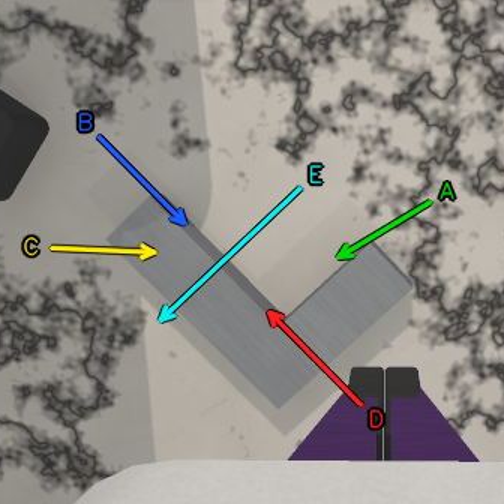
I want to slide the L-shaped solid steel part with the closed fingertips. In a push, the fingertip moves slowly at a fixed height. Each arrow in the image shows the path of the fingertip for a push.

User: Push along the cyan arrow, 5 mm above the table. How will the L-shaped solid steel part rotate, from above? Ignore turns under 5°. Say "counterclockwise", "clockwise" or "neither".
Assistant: counterclockwise
